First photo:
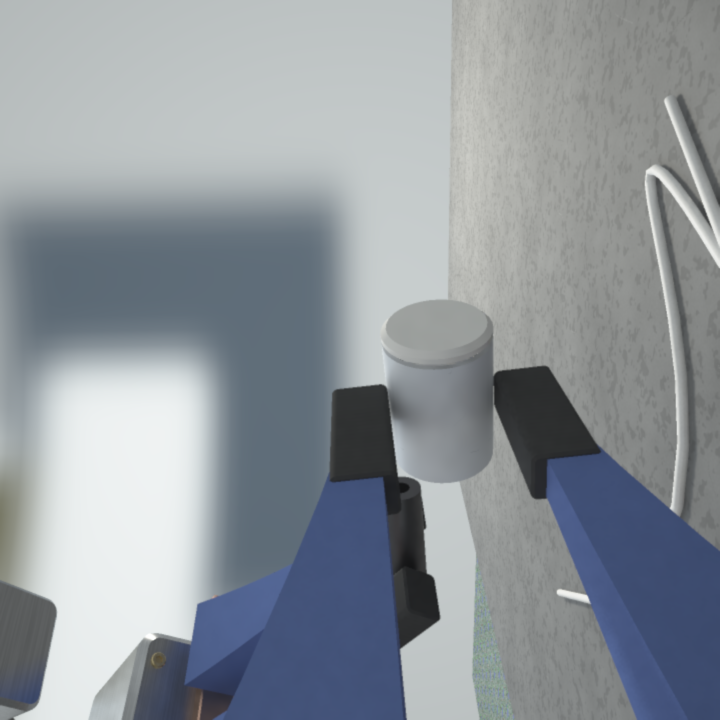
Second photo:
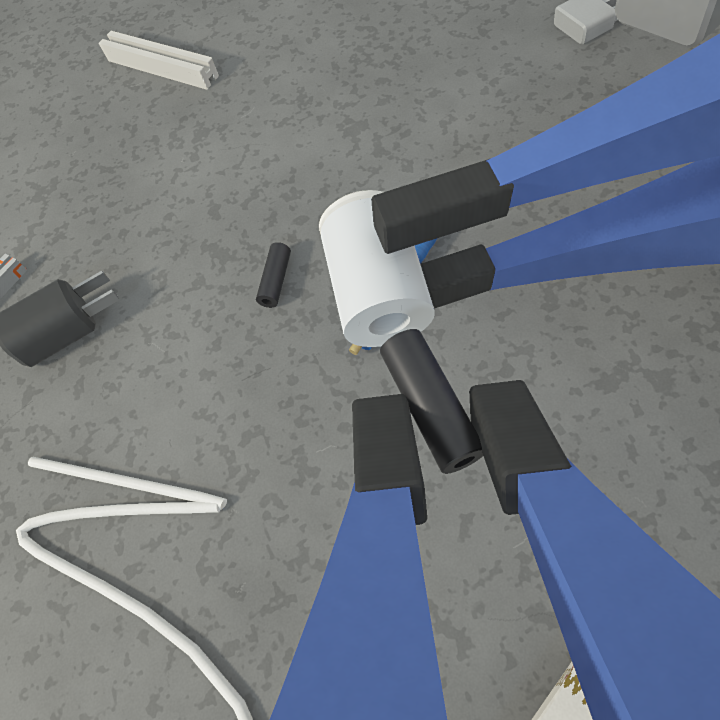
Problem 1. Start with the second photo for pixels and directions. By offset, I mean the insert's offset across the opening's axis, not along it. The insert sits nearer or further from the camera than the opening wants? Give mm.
Nearer, 10.1 mm.

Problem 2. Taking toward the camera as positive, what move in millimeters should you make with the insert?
-10.1 mm

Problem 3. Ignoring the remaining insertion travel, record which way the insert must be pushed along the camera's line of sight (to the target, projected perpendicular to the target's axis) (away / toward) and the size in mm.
Away, 10.1 mm

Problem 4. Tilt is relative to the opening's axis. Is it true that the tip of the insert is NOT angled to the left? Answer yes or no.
no

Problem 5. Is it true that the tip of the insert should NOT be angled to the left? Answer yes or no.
yes

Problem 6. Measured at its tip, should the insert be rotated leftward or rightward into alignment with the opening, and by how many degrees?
Rightward, 11.5°
